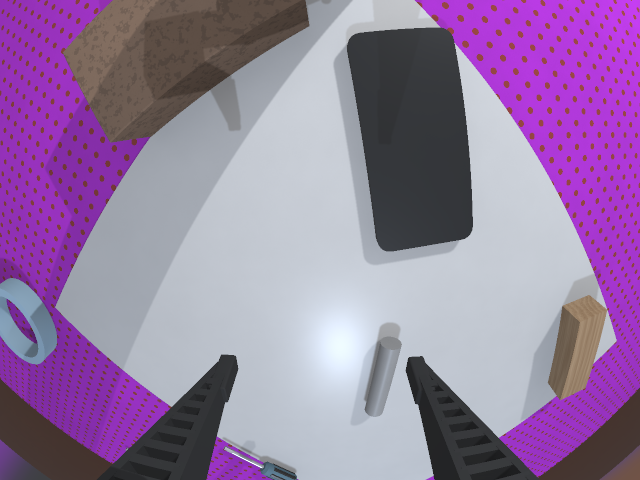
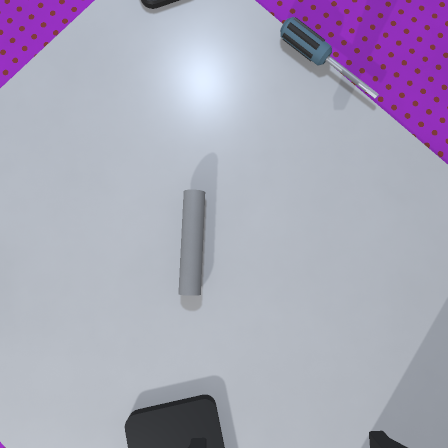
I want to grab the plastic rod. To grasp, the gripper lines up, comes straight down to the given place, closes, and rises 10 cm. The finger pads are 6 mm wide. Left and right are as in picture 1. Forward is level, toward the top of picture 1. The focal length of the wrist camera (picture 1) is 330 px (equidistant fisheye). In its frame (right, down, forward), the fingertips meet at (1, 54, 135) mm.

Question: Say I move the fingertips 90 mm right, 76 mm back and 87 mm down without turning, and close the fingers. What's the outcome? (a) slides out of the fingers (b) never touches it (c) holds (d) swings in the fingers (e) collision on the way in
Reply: e
